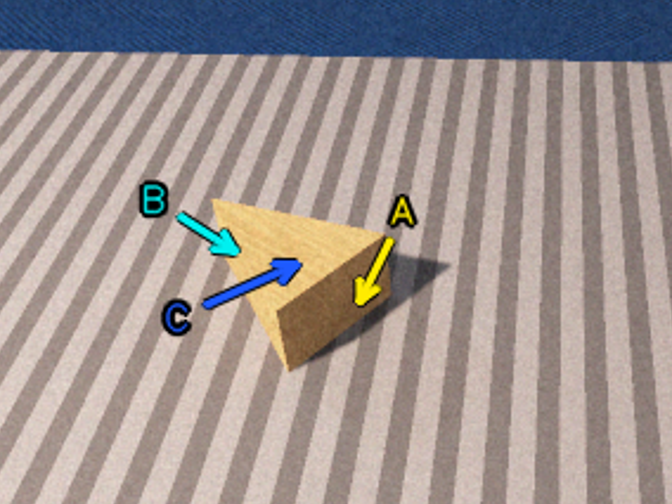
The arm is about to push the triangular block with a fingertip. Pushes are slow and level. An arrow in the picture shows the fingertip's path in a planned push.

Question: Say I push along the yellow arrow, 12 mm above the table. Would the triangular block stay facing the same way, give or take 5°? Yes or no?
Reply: No
